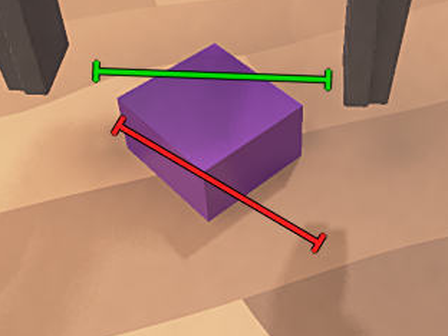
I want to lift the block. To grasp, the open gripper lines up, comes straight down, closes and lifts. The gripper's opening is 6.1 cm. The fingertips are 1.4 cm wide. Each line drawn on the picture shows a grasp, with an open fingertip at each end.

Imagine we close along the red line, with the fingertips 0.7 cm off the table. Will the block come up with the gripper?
Yes
